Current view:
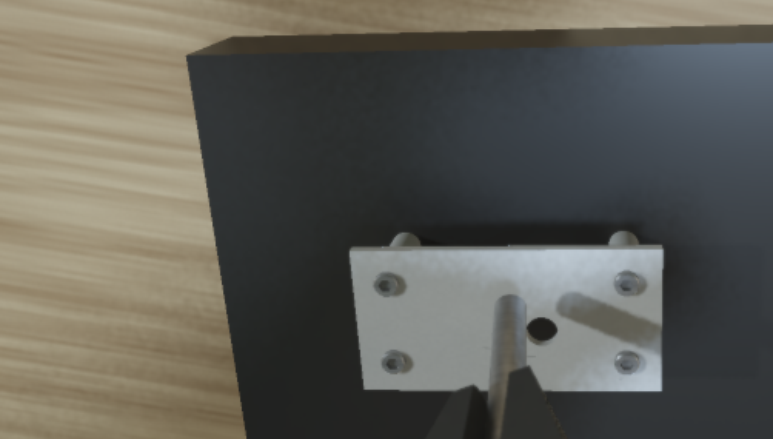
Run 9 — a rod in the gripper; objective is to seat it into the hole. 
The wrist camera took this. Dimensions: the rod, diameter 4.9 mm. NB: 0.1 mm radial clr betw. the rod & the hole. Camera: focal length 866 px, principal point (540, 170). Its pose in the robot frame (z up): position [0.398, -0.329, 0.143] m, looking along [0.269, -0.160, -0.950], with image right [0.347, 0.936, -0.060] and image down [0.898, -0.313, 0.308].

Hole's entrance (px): (541, 331)
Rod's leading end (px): (510, 308)
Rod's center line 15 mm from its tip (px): (507, 372)
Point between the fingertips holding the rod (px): (509, 406)
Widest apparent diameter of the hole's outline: 32 px
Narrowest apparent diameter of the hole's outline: 28 px
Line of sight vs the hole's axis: 29°
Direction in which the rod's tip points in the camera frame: [-0.01, -0.43, 0.90]
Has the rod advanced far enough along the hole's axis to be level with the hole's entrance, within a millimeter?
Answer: No
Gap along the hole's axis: 7.2 mm
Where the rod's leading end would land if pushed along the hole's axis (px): (514, 286)
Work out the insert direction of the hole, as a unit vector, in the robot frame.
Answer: [0.00, 0.00, -1.00]
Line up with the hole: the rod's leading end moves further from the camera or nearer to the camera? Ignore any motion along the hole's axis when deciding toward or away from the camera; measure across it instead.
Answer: Further
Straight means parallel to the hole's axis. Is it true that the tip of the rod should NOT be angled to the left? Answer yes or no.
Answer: yes
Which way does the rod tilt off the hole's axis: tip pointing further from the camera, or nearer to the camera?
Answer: Nearer
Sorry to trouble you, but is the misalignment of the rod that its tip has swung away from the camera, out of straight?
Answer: No
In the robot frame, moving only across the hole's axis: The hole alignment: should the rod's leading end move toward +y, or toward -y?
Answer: +y
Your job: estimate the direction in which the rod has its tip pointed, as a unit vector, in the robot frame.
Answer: [-0.15, -0.02, -0.99]
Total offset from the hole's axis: 8.8 mm
